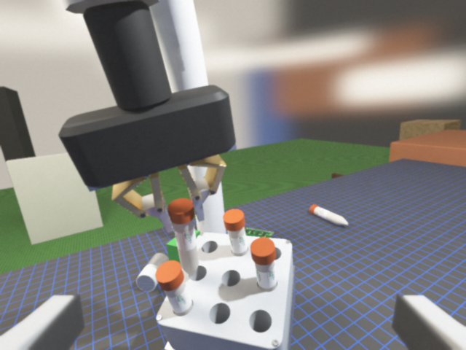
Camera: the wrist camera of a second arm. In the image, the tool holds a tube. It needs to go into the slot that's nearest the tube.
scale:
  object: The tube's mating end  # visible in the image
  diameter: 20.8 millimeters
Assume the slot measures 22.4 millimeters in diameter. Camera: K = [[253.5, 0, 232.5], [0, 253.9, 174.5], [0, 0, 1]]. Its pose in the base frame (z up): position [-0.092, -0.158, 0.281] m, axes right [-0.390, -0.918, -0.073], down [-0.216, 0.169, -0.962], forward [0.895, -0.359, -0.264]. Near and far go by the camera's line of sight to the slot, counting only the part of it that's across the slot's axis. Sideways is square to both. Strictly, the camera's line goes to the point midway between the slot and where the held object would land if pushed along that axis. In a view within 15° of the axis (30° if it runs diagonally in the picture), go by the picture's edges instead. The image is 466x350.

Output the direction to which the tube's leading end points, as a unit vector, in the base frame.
[0.26, -0.06, -0.96]
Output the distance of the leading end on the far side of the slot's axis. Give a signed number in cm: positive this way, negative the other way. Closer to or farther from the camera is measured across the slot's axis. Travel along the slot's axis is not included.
-0.05
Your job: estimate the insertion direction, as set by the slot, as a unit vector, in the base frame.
[0.21, -0.18, -0.96]
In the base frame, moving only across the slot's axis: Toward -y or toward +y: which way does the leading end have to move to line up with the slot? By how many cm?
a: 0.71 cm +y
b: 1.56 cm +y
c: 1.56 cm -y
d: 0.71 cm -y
d
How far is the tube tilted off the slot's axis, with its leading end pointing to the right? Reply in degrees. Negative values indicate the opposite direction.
-7
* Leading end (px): [191, 274]
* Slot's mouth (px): [197, 273]
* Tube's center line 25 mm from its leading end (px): [189, 260]
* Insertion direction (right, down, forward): [0.15, 0.85, 0.51]
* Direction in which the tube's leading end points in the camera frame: [0.02, 0.86, 0.51]
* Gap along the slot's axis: 0.24 cm
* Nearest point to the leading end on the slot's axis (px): [197, 271]
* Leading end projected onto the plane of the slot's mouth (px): [192, 275]
